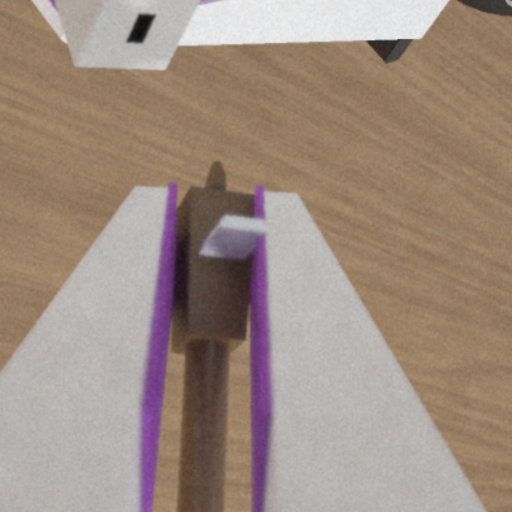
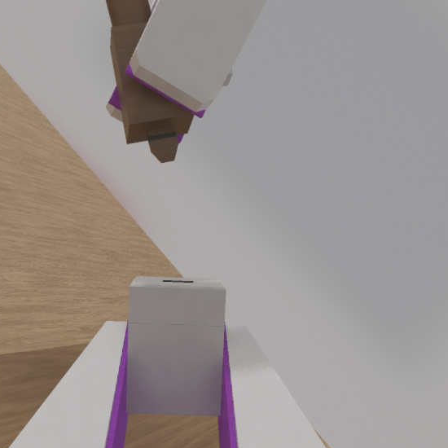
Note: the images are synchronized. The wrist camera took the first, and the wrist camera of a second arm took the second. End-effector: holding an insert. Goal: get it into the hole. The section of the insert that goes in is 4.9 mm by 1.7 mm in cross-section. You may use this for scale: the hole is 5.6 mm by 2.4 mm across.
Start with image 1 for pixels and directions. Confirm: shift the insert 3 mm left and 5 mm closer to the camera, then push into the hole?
Not yet. Tilt the insert's tail end 21 degrees right and 6 degrees closer to the camera, pivoting on its tip. Turn it 9 degrees clockwise, as seen from its tail end. Then make that move, and push it straight in.
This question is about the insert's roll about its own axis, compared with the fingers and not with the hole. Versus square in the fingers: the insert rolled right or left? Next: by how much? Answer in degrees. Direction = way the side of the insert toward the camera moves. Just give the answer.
Right, 14 degrees
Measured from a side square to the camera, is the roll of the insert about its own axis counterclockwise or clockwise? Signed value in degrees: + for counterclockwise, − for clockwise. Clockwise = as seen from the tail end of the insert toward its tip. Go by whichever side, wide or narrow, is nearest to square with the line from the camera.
-13
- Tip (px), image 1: (215, 164)
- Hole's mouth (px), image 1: (140, 28)
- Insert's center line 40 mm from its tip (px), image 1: (201, 477)
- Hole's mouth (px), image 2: (178, 281)
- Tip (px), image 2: (168, 161)
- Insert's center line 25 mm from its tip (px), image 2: (135, 32)
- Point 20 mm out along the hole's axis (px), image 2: (182, 175)
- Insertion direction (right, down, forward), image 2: [-0.04, 0.99, 0.13]
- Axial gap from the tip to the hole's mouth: 22 mm
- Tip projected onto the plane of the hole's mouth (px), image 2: (163, 284)
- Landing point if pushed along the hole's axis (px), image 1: (170, 43)
